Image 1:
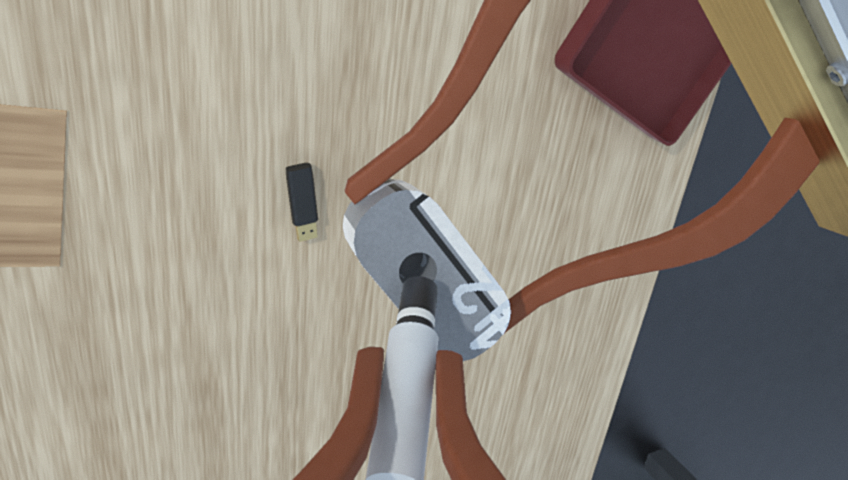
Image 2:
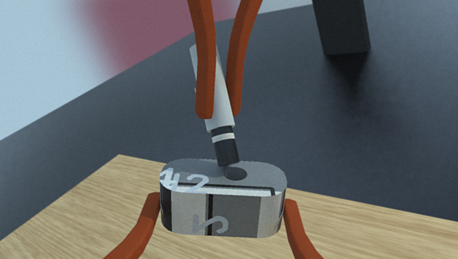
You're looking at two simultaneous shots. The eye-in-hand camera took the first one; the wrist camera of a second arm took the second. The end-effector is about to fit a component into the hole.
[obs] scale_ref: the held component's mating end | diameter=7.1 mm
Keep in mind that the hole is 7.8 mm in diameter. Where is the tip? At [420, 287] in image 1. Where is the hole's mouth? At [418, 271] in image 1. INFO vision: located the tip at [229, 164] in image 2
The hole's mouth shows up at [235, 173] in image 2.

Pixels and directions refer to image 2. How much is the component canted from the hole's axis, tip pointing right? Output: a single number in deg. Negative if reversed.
16
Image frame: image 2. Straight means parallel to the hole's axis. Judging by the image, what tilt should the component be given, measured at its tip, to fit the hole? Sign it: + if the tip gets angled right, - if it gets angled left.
-16°
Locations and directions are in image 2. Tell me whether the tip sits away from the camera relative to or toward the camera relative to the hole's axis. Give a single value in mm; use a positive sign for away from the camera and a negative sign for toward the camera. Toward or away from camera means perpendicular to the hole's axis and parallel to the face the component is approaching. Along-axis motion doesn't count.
1.6
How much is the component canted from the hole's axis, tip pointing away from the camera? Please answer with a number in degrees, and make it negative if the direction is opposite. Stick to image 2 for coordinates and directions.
-36
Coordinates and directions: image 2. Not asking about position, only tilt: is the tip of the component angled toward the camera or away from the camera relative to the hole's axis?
toward
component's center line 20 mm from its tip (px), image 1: [408, 374]
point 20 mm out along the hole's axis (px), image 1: [445, 302]
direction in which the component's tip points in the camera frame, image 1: [0.10, -0.73, 0.68]
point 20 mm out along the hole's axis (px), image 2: [238, 116]
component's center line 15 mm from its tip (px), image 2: [219, 119]
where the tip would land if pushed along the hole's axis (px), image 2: [228, 170]
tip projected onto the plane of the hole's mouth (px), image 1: [417, 284]
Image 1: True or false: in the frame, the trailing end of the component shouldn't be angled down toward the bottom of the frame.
True
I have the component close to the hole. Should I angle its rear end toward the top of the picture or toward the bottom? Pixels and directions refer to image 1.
Top
